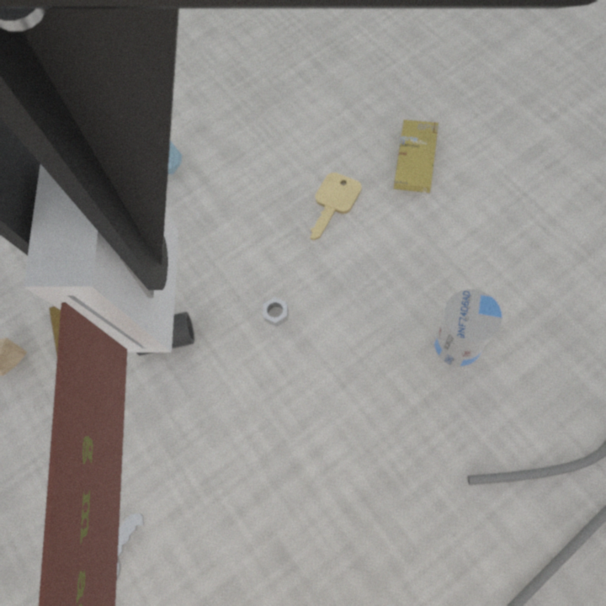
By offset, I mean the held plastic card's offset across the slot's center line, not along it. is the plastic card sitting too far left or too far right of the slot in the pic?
too far left
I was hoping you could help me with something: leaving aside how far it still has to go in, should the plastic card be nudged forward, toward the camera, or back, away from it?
back
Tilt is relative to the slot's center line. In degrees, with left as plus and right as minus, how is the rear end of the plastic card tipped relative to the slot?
-2°
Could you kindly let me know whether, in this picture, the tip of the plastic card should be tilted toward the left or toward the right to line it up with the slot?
The tip should be tilted toward the right.
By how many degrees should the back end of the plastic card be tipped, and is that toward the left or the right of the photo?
2°, toward the left.
